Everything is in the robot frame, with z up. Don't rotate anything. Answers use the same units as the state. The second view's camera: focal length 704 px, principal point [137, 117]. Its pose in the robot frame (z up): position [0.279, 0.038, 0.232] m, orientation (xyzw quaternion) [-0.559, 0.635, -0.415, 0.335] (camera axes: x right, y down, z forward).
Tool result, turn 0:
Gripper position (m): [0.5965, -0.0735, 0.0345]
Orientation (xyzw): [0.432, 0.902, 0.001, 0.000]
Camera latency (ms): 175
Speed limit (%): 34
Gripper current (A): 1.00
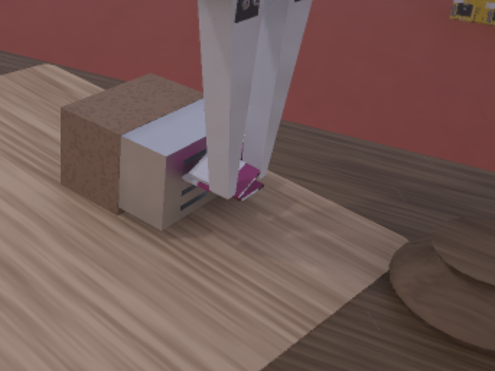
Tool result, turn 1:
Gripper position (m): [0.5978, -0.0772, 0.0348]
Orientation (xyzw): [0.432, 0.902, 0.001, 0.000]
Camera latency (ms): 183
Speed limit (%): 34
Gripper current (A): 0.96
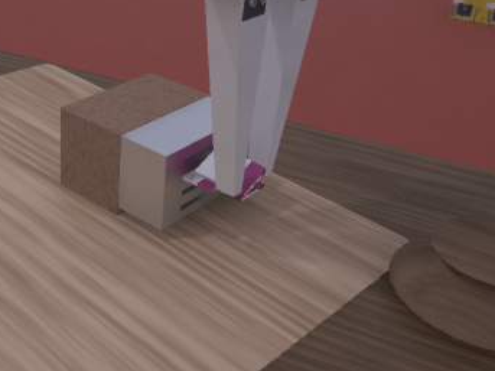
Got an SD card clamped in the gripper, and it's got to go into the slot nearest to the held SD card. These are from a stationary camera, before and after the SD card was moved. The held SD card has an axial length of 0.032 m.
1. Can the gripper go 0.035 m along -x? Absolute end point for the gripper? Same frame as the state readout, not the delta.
[0.5628, -0.0772, 0.0348]

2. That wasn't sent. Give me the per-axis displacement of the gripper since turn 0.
[0.0013, -0.0037, 0.0003]
